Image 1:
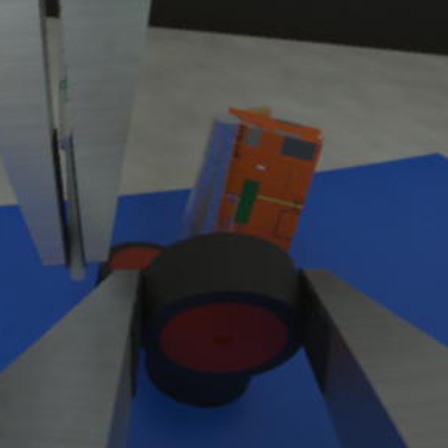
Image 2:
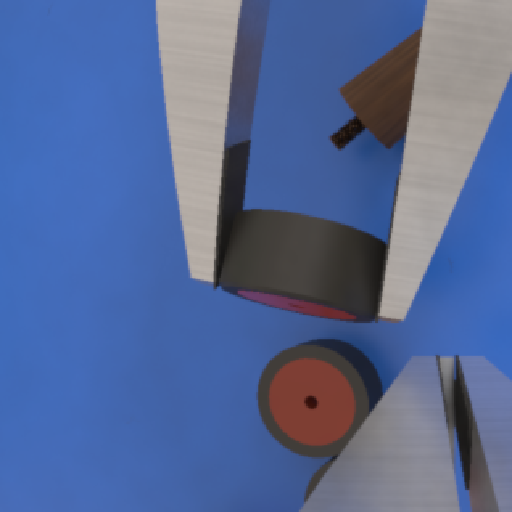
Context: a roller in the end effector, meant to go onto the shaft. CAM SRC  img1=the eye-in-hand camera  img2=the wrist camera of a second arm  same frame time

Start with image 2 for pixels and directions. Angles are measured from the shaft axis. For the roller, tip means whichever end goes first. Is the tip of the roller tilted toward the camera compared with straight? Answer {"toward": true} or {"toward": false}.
{"toward": false}
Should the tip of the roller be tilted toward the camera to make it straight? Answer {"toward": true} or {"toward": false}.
{"toward": true}
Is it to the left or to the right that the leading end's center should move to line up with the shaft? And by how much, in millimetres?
right, 34 mm
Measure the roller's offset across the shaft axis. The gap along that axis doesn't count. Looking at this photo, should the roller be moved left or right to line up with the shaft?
It should be moved right.
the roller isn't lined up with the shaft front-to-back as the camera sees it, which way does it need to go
back, away from the camera
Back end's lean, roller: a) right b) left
a
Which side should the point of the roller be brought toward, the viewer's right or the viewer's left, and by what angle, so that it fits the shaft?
The viewer's right, 9°
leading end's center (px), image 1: (220, 281)
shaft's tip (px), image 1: (77, 276)
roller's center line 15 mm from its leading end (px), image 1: (223, 332)
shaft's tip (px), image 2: (446, 357)
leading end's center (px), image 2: (296, 306)
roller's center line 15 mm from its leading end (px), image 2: (310, 243)
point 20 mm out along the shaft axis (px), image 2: (445, 274)
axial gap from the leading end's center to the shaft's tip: 11 mm
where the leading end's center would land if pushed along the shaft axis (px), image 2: (294, 352)
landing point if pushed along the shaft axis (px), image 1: (211, 248)
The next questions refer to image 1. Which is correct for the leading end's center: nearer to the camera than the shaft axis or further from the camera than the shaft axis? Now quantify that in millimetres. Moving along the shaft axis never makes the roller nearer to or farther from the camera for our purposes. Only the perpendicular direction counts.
nearer, 4 mm
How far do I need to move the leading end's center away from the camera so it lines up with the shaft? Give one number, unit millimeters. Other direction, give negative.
4
